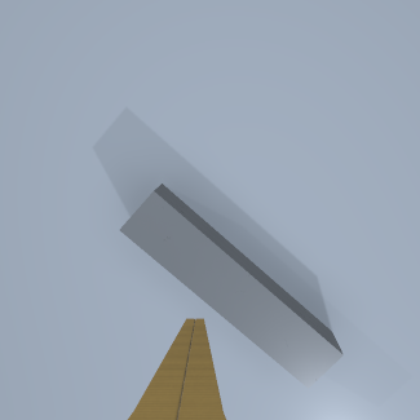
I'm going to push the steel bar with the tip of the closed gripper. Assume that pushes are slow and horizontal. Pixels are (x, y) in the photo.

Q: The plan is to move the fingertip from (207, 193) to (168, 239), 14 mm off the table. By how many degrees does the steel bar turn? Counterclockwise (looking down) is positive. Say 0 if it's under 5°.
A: 19
